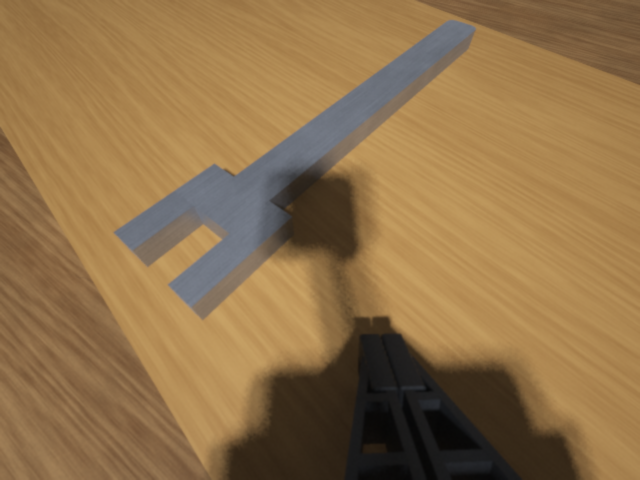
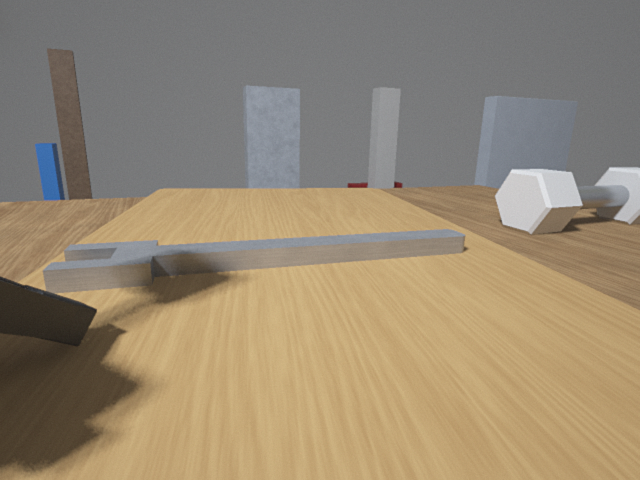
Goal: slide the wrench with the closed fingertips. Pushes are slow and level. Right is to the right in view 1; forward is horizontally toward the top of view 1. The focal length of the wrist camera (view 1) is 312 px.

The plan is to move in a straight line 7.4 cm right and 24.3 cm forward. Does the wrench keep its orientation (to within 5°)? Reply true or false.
false

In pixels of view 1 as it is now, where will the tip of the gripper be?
[440, 34]
